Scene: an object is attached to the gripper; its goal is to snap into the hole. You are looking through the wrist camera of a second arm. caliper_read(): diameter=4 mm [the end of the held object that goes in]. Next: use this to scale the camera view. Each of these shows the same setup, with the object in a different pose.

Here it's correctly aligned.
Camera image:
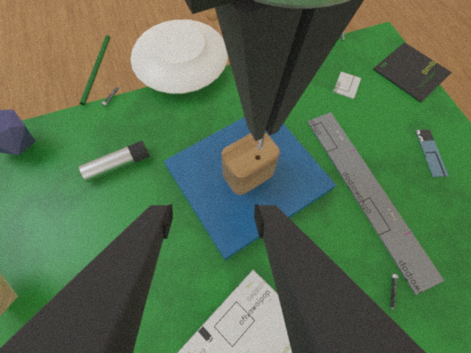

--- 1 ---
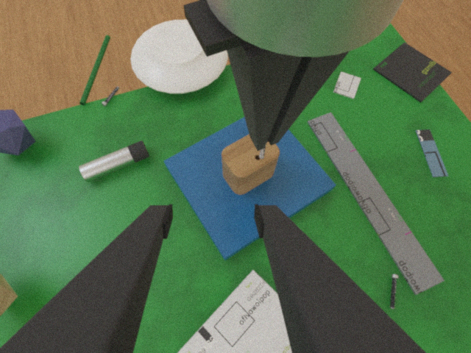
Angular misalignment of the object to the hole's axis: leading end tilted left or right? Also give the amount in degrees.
right, 1 degree
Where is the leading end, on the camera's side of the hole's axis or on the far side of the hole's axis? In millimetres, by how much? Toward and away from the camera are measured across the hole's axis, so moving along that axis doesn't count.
camera's side, 0.4 mm
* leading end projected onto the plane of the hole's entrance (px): [261, 158]

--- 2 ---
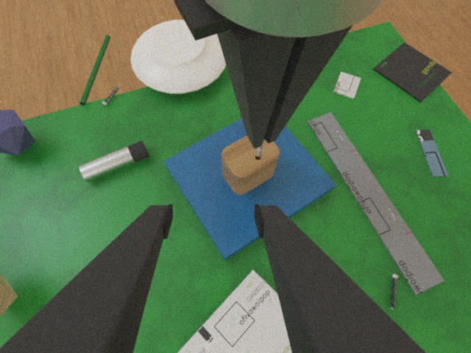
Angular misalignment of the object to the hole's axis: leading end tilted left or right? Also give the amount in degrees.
0 degrees
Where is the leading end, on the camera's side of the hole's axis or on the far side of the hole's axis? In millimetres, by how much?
camera's side, 0.1 mm
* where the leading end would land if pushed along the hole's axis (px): [258, 157]

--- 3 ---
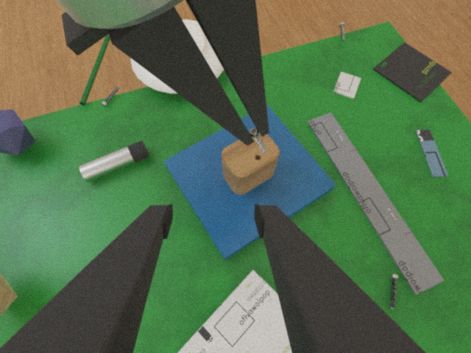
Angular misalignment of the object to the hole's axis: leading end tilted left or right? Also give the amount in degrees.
right, 21 degrees
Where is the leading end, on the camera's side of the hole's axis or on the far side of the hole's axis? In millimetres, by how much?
camera's side, 5.4 mm
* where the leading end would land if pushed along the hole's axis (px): [261, 163]

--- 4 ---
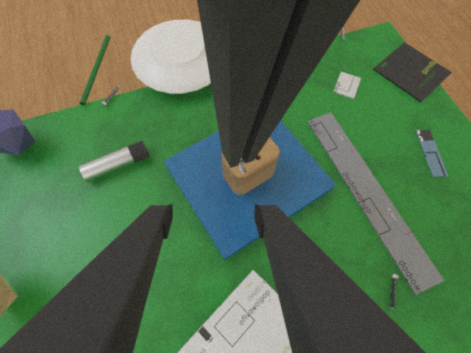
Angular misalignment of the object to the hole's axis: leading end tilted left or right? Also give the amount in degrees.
right, 8 degrees
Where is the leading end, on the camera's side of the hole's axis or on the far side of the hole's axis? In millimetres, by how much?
camera's side, 26.1 mm
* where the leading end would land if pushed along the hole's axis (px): [242, 183]

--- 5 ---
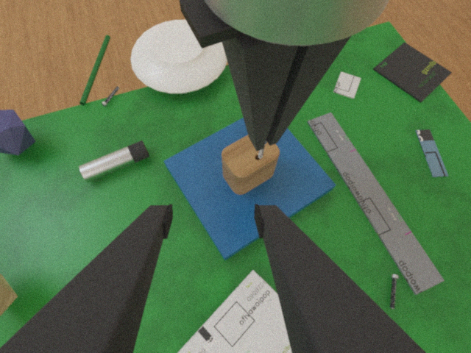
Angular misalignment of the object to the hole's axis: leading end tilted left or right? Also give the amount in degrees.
0 degrees
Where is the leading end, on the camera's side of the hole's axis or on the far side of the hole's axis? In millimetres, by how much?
far side, 0.5 mm
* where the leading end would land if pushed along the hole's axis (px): [260, 157]

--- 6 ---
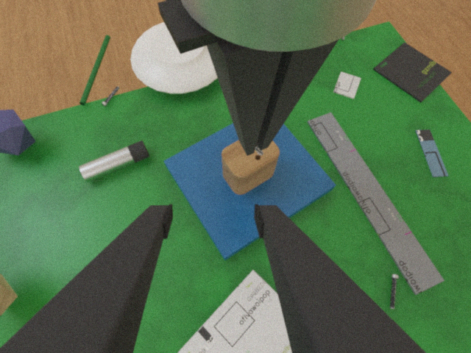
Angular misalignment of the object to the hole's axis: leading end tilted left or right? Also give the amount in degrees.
right, 13 degrees
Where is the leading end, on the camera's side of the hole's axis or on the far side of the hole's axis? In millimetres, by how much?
far side, 1.2 mm
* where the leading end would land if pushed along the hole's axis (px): [260, 156]

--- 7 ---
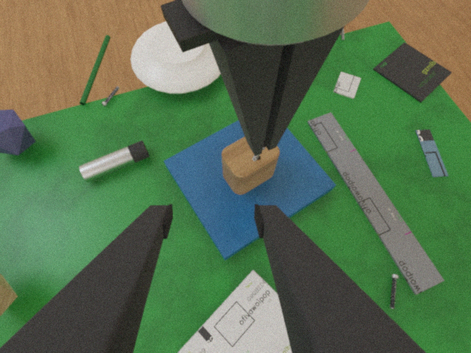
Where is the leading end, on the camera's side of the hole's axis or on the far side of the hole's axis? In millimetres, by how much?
camera's side, 3.6 mm
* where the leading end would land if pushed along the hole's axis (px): [254, 160]
